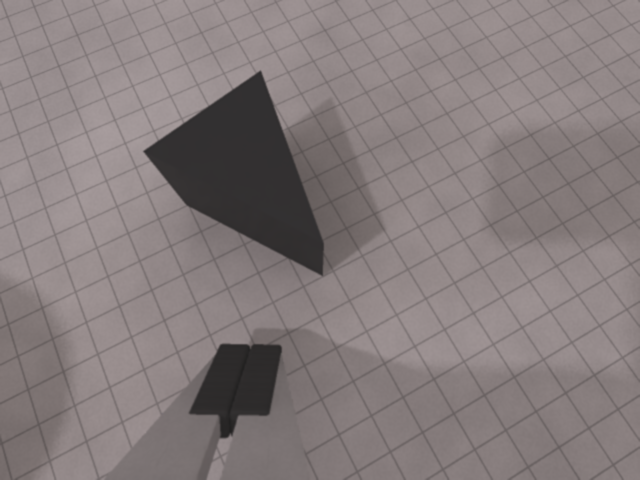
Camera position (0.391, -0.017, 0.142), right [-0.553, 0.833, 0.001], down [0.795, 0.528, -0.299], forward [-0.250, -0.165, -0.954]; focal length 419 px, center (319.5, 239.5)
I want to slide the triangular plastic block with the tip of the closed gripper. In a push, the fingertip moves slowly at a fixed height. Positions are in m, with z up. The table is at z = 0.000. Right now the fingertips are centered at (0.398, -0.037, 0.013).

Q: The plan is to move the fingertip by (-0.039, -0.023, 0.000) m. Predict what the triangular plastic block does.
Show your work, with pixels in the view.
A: The push goes from (251, 354) to (266, 213).
In the view, it goes mostly up.
The center of mass is at (252, 181). Projected to the push's height, it's at (255, 190).
The push's line passes right of the center of mass.
Pushing up, right of the center of mass, turns it counterclockwise.
Answer: It slides, and turns counterclockwise by about 25° (seen from above).

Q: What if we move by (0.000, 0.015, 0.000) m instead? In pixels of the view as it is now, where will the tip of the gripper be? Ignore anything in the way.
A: (292, 384)
